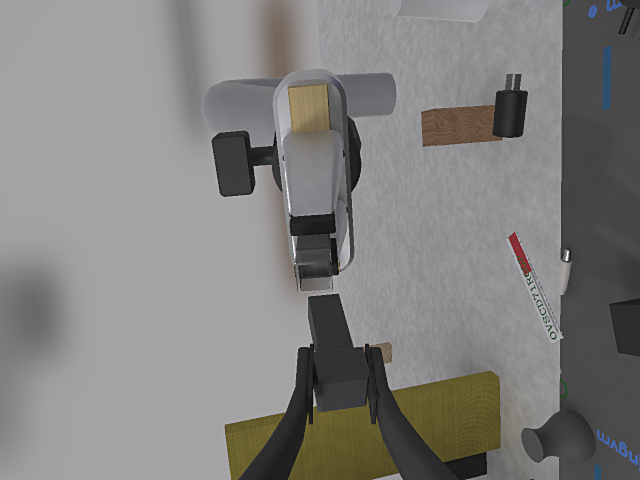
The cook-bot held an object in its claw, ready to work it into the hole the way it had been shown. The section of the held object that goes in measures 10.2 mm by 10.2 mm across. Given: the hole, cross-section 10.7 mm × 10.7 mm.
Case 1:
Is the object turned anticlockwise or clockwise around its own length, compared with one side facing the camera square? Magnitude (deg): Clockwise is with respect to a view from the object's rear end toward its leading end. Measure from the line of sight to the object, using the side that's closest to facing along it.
11 deg clockwise
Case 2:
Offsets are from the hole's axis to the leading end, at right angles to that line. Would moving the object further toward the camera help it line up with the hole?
Yes
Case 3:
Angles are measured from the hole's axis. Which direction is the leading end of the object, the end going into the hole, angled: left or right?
left
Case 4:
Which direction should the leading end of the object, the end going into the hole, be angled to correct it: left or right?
right
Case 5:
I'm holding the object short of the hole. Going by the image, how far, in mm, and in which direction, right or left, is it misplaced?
3.2 mm, right
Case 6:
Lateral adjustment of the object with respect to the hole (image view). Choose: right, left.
Left
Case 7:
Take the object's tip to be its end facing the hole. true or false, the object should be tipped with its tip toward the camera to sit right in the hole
false
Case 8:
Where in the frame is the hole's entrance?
(314, 277)
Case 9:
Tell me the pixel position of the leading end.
(323, 306)
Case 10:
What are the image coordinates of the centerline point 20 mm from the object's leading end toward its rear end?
(333, 352)
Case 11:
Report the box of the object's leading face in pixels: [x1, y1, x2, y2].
[308, 293, 338, 318]
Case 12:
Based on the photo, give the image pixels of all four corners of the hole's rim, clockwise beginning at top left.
(297, 265), (327, 263), (329, 289), (300, 291)
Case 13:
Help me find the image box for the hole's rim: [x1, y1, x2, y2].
[297, 263, 329, 291]
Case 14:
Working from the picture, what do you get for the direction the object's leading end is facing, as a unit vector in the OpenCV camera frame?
[-0.16, -0.59, 0.80]
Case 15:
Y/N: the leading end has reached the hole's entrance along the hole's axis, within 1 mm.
No
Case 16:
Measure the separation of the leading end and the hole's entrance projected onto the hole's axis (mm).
13.6
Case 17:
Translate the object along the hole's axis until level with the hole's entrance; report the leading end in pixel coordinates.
(323, 286)
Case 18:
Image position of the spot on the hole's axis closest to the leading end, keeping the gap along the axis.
(313, 296)
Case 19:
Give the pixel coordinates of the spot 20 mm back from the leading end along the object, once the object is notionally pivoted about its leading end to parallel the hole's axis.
(323, 341)
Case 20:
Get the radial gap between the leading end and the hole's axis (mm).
4.8
